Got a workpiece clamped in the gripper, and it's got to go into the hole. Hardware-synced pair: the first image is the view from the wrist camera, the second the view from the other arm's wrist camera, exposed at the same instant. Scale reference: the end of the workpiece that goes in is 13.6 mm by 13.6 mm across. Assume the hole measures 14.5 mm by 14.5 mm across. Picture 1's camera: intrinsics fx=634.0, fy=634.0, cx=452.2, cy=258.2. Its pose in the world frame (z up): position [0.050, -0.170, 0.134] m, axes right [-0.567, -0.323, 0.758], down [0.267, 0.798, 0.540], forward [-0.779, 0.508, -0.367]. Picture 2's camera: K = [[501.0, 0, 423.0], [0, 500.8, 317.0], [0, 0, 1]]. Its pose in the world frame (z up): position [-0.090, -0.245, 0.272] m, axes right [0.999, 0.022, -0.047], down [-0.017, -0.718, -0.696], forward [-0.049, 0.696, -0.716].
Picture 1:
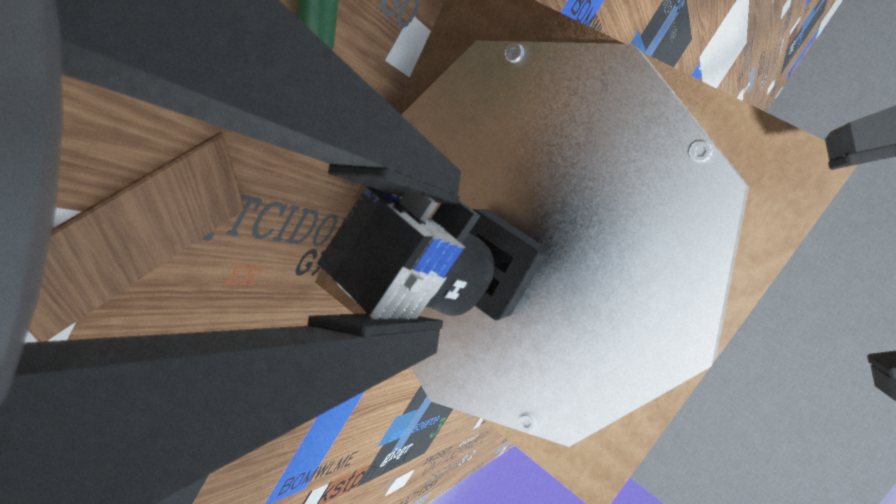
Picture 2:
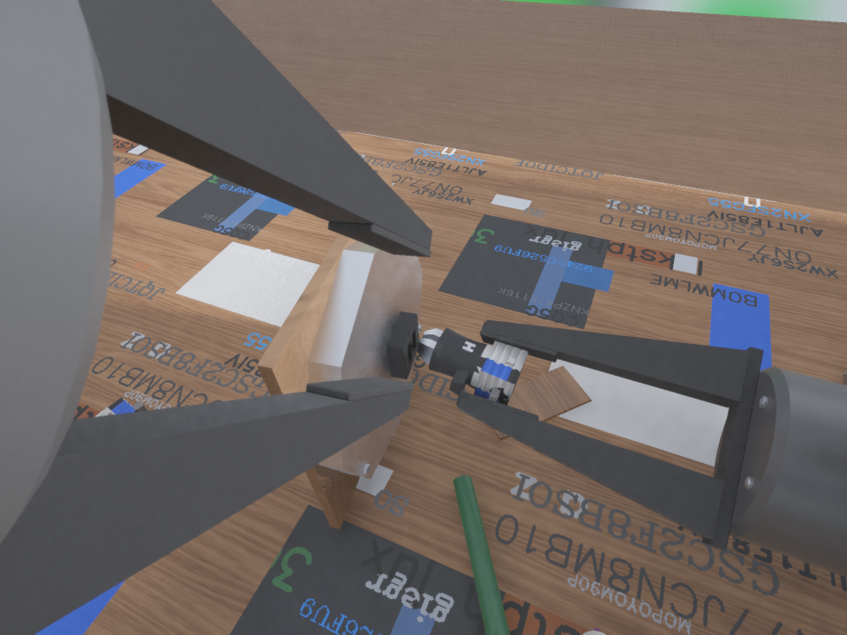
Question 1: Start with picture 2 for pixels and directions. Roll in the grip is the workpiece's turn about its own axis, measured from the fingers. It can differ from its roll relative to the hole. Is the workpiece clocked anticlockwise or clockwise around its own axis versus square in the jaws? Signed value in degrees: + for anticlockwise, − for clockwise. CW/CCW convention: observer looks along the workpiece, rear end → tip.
-28.4
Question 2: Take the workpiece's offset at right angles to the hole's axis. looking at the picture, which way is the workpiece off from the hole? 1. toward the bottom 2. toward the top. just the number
2
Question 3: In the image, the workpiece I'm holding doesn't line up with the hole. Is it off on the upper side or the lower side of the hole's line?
upper
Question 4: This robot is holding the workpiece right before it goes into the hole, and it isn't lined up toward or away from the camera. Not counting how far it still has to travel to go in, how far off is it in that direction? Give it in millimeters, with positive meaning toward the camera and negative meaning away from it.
-2.7 mm
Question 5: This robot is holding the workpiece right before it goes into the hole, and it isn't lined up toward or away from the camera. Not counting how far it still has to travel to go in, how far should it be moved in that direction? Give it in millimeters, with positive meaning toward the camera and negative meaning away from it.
+2.7 mm
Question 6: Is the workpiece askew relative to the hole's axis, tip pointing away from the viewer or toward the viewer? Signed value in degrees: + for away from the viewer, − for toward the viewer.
0.8
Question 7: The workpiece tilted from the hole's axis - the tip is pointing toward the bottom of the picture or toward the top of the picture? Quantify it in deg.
12.5° up
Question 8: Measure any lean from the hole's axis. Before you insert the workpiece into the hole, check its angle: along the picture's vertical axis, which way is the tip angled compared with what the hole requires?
Up
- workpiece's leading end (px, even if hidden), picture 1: (472, 278)
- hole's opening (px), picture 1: (484, 264)
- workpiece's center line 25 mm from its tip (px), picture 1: (431, 267)
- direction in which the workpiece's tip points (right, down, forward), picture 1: [0.48, 0.15, 0.86]
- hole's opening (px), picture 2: (412, 346)
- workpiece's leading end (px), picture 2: (421, 341)
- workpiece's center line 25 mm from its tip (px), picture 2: (464, 359)
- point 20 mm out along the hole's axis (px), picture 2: (448, 353)
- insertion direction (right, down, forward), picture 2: [-0.96, -0.15, 0.21]
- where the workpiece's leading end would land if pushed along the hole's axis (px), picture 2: (414, 340)
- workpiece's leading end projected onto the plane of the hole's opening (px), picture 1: (478, 277)
